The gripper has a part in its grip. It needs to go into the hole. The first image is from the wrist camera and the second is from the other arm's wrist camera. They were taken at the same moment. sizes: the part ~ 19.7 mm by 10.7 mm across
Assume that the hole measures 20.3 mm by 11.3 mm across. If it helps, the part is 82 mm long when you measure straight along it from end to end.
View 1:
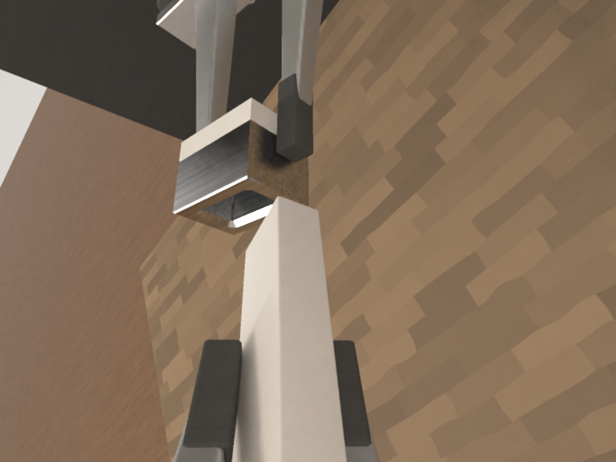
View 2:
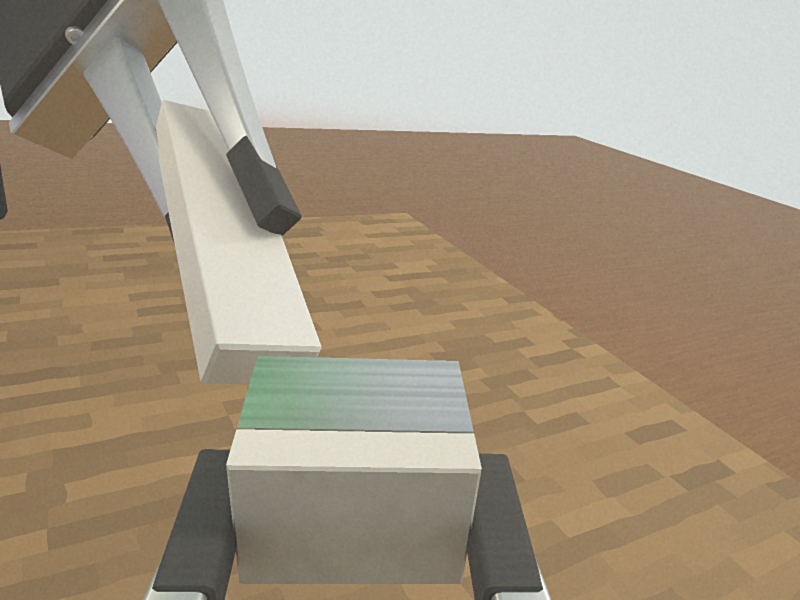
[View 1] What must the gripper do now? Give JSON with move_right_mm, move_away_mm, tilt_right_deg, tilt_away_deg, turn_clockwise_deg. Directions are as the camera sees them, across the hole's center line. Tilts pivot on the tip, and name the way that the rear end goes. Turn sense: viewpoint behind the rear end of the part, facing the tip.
{"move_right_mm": -10.9, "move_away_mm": 13.2, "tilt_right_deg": 0, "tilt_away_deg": 26, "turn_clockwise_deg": 20}
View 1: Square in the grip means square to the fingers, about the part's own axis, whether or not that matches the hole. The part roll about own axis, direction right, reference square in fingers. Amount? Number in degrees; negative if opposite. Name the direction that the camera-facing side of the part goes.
24
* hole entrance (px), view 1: [239, 210]
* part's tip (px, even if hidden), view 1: [280, 230]
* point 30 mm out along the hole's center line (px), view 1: [233, 317]
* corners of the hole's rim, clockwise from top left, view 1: [200, 214], [248, 192], [280, 206], [231, 226]
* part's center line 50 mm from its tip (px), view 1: [284, 428]
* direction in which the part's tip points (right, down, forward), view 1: [-0.05, -0.66, 0.75]
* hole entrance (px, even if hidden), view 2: [357, 412]
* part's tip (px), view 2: [263, 367]
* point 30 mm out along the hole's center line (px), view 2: [360, 318]
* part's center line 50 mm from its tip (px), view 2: [217, 199]
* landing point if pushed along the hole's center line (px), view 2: [253, 407]
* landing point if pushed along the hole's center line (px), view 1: [281, 190]
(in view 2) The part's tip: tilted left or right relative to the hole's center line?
right
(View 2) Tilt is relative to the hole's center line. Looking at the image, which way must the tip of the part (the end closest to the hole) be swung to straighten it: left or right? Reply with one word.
left
